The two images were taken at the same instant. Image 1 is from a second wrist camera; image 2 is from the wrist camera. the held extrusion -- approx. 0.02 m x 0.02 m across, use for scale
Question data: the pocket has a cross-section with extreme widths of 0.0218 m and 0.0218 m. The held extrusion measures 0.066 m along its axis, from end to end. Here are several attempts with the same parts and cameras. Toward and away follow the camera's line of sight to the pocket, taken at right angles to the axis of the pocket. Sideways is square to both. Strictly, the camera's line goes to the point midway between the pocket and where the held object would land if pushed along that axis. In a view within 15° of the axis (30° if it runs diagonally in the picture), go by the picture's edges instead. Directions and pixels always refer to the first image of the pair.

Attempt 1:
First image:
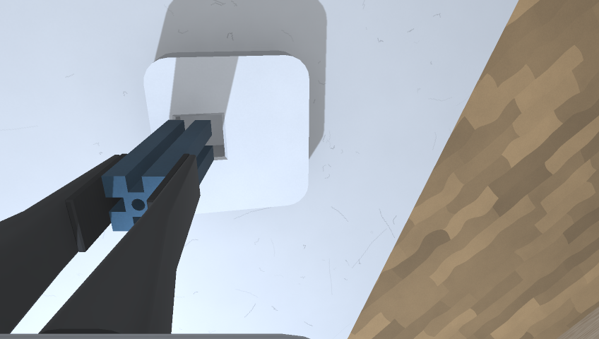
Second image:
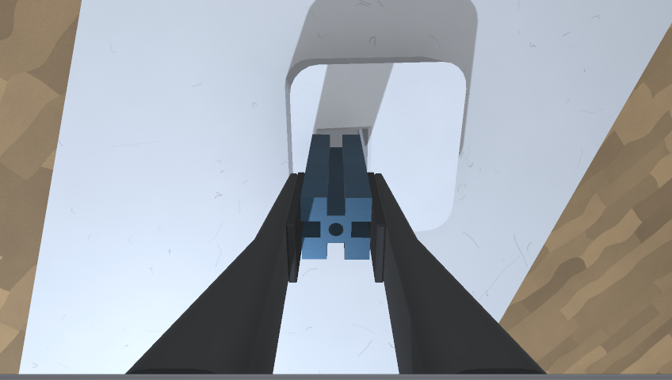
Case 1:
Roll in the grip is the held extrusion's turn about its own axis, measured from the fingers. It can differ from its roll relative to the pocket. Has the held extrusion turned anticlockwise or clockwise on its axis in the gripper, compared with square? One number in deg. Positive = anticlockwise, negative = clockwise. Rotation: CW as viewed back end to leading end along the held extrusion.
0

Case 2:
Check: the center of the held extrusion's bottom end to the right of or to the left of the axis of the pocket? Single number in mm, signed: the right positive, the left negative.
-4.1
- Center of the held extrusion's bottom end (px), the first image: [191, 140]
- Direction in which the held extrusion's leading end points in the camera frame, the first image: [0.00, -0.39, 0.92]

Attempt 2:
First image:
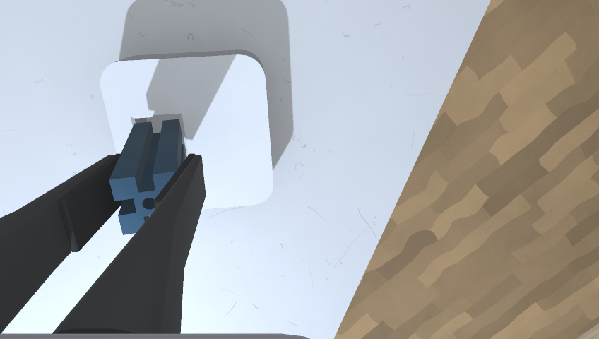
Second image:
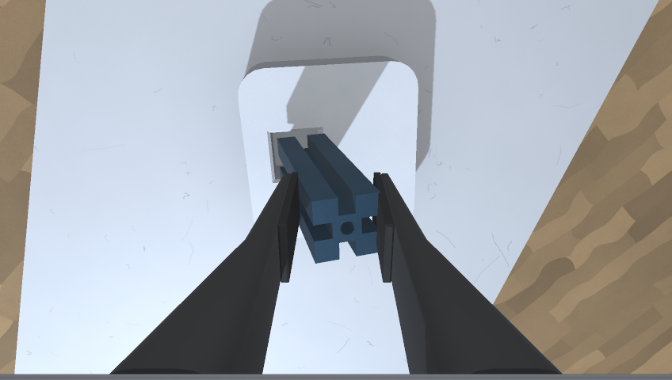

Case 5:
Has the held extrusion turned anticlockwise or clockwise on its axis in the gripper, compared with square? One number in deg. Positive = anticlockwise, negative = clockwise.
2

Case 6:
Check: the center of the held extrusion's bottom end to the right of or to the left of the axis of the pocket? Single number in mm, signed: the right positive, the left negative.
2.0
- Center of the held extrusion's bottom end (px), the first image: [160, 141]
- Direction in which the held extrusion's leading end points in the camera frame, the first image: [-0.27, -0.37, 0.89]

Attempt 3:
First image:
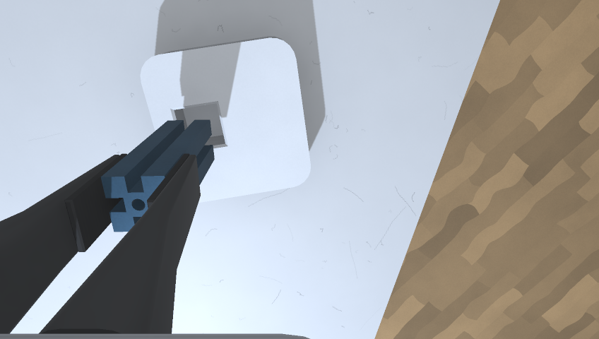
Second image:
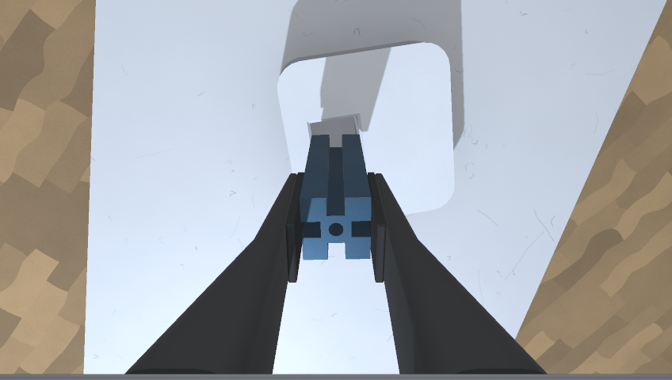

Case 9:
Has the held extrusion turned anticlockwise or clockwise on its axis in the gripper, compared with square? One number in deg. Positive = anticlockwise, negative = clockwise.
1

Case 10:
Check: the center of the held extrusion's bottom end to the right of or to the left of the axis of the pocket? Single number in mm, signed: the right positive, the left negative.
-0.3
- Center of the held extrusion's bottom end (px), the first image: [191, 140]
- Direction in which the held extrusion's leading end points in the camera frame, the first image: [0.00, -0.39, 0.92]

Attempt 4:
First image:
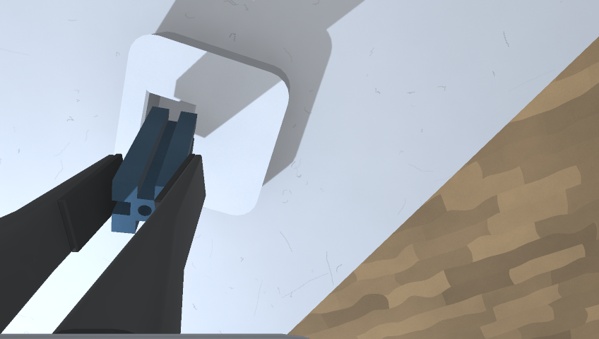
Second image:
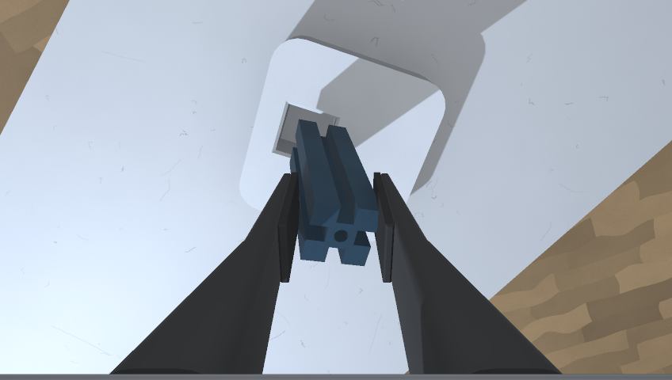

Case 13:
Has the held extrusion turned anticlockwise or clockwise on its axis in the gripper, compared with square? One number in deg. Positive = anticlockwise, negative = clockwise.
-14

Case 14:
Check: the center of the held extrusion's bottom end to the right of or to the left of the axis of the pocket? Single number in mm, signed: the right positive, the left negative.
5.5
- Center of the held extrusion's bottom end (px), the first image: [173, 129]
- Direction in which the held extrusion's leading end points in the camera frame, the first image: [-0.14, -0.49, 0.86]
